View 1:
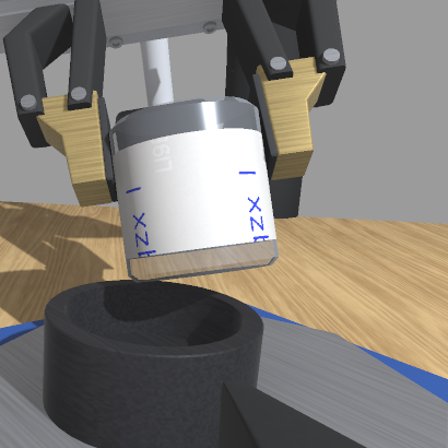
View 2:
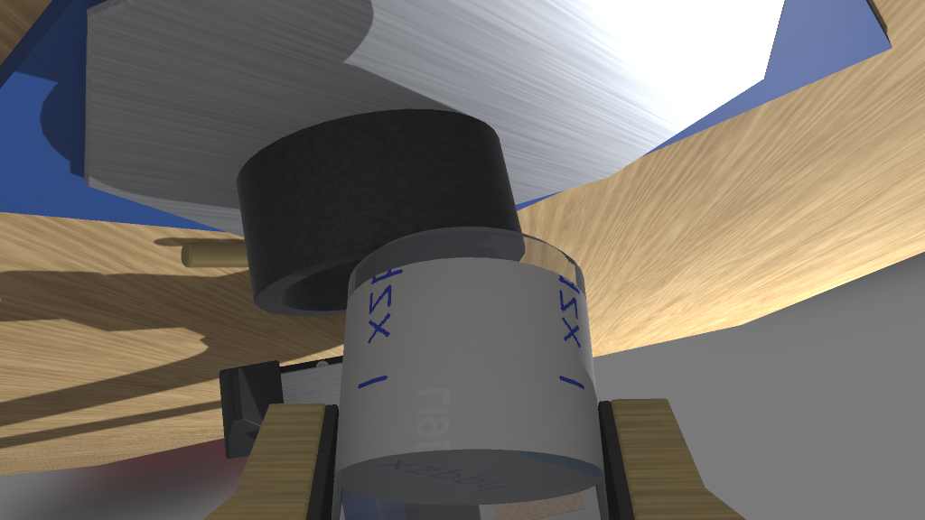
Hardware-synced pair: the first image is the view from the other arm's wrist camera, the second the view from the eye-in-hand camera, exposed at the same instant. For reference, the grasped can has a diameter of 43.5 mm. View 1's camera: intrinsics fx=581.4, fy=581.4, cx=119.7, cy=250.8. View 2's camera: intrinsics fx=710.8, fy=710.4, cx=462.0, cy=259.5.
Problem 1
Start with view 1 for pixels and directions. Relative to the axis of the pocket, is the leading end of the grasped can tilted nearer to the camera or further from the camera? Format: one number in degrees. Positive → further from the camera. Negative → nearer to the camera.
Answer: -14

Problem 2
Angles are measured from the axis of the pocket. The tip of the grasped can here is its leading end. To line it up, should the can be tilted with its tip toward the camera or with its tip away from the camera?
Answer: Tilt it 14° with its tip away from the camera.

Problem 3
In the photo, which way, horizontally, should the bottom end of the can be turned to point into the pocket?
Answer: Left

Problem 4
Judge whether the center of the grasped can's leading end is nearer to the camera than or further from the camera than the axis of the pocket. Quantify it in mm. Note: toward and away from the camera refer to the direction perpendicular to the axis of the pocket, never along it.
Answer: Further, 18.0 mm

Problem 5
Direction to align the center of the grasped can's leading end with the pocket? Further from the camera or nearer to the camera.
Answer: Nearer

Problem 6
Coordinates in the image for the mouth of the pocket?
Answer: (153, 310)

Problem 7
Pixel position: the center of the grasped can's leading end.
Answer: (203, 273)

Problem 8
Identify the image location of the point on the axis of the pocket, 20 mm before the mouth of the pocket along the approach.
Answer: (158, 237)

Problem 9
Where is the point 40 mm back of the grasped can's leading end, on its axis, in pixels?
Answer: (184, 137)

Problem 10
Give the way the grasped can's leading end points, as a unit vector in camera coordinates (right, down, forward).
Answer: [0.13, 0.99, -0.03]

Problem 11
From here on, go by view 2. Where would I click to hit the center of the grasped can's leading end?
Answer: (466, 280)

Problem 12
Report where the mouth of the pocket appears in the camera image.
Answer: (393, 281)

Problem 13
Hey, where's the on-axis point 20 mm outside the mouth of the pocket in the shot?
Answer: (411, 374)

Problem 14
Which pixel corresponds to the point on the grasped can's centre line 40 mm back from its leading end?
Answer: (469, 502)

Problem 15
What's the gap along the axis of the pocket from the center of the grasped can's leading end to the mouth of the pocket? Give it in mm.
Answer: 6.5 mm

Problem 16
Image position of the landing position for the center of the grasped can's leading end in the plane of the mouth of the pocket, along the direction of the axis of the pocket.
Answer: (459, 248)

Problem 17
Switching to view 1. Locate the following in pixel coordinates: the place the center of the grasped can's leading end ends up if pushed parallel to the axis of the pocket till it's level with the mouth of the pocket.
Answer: (201, 294)

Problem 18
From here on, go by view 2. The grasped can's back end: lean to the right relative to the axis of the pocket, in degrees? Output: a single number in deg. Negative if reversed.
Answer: -11
